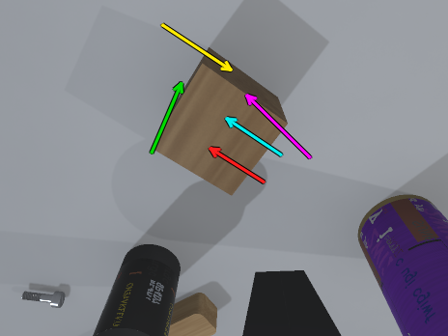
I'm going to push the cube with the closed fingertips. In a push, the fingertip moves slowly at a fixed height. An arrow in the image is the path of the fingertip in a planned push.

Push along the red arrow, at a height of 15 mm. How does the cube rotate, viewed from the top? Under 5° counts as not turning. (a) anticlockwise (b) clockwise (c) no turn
b

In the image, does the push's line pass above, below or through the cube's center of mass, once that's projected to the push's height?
Below it

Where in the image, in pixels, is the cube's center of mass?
(220, 120)

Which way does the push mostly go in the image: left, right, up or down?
left
